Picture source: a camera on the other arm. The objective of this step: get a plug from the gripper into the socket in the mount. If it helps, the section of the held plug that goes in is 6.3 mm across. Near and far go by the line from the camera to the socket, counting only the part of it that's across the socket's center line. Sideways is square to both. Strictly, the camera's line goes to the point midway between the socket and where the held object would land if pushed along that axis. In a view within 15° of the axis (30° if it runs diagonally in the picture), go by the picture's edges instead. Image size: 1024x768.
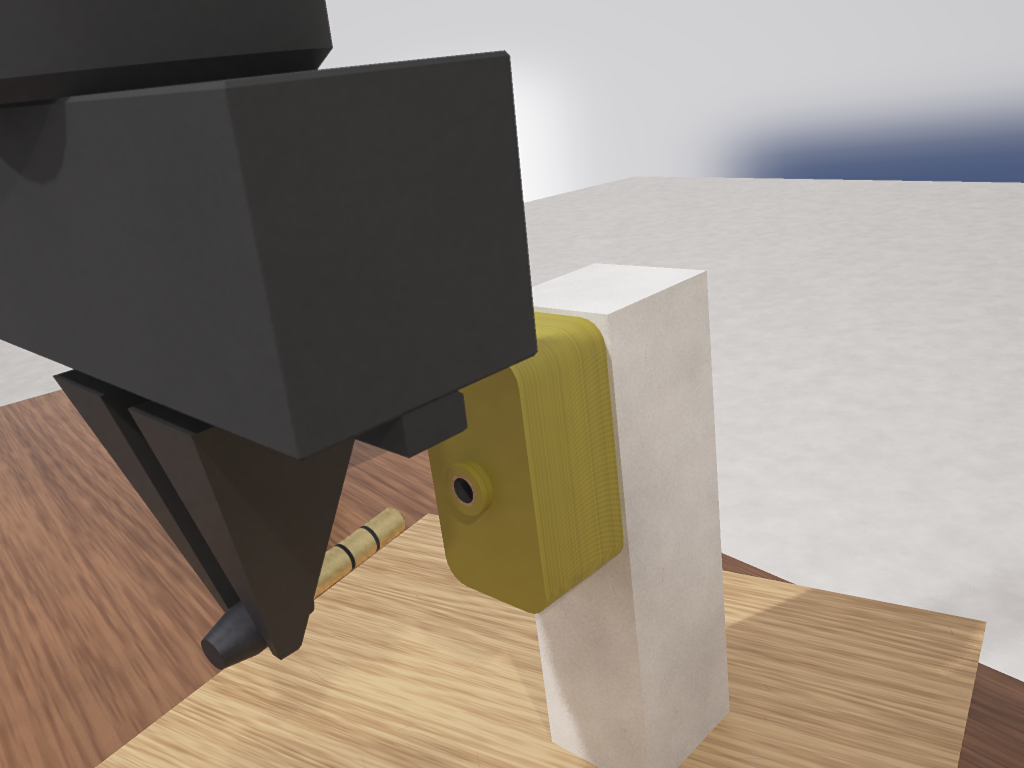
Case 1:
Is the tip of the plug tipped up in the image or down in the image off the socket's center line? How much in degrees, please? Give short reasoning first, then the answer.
Tip at (397, 517)
50 mm back along its center line: (216, 651)
If it were straight, that would be at (198, 626)
The difference has a component of 30.3 px down in the image
At about 5.27 px/mm, that's 30.3 / 5.27 = 5.7 mm
Its rear end leans asin(5.7 / 50) = 7° that way, so its tip points up in the image
Answer: 7 deg up
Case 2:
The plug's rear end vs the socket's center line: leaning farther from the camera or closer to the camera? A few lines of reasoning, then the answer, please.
If it were straight, the plug would be seen about 59° from end-on
It's seen about 57° from end-on
Its rear end leans 59 - 57 = 2° closer to the camera, so its tip points farther from the camera
Answer: Closer
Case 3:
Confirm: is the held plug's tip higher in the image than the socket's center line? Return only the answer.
Yes
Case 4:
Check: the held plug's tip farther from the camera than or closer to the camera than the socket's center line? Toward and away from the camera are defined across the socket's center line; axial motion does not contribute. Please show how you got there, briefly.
Tip at (397, 517), socket at (463, 490)
Gap along the axis ≈ 25.0 mm
Pushed straight in, it lands at (474, 475)
Its miss has a component of 17.4 px closer to the camera
Scale that way ≈ 2.37 px/mm
Offset = 17.4 / 2.37 = 7.3 mm
Answer: Closer
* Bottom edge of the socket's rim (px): (470, 502)
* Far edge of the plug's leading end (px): (393, 520)
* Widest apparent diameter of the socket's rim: 28 px
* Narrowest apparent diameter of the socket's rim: 16 px
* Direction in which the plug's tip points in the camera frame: [0.61, -0.41, 0.68]
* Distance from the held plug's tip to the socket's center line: 7.6 mm
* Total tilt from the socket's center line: 7 deg
